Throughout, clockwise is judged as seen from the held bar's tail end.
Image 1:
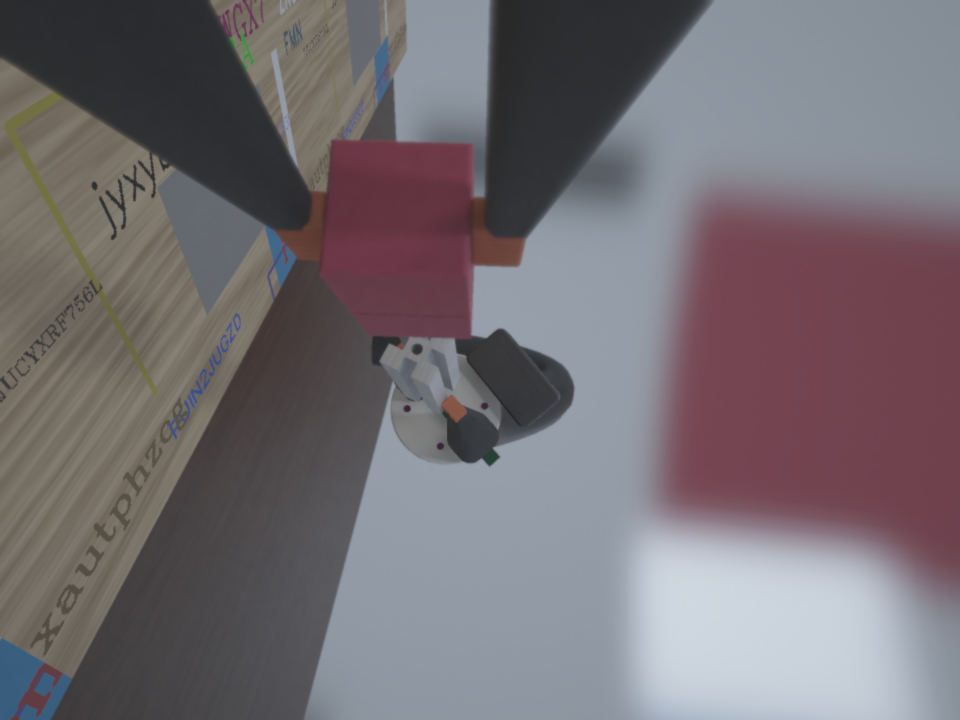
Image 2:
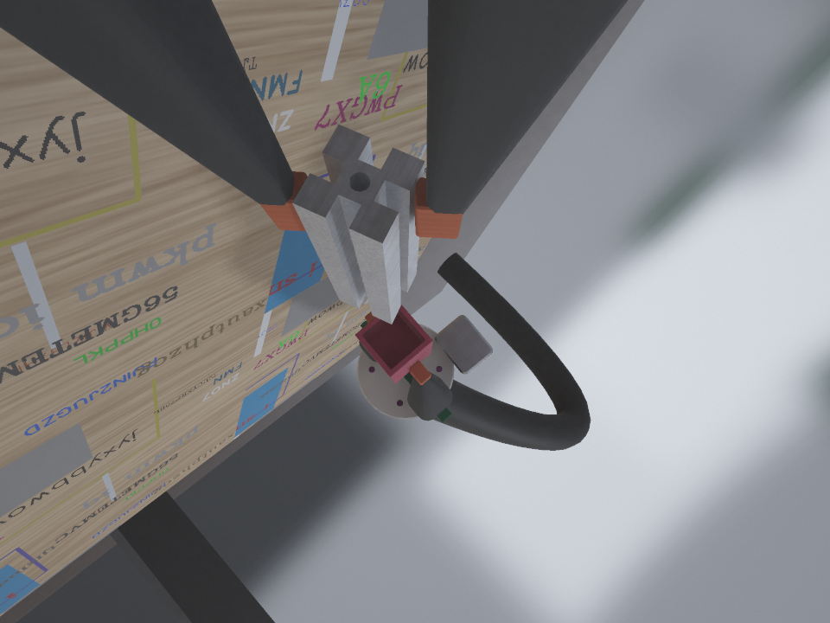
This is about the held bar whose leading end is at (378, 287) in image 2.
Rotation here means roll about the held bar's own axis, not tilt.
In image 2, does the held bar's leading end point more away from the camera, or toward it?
away
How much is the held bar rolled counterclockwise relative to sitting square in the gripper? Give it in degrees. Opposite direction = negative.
-21.6
